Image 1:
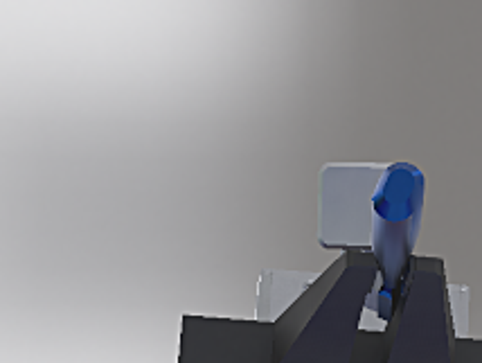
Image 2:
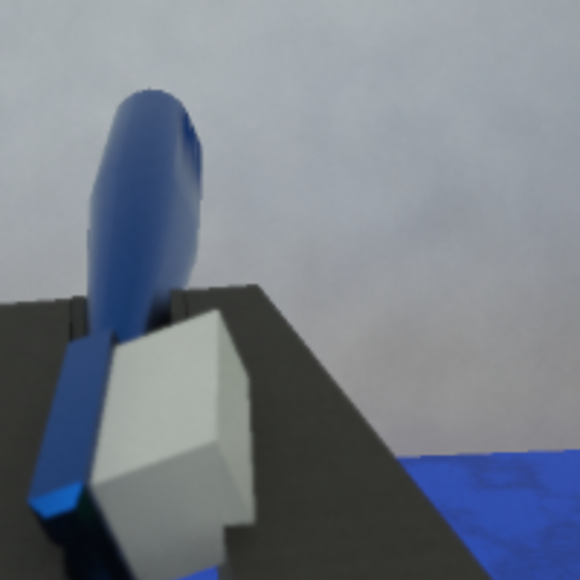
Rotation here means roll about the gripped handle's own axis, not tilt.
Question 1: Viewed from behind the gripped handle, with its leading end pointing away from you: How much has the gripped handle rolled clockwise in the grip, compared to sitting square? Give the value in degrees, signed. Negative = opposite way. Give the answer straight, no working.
-19.7

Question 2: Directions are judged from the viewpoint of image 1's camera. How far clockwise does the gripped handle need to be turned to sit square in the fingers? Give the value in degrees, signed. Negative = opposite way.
-19.7
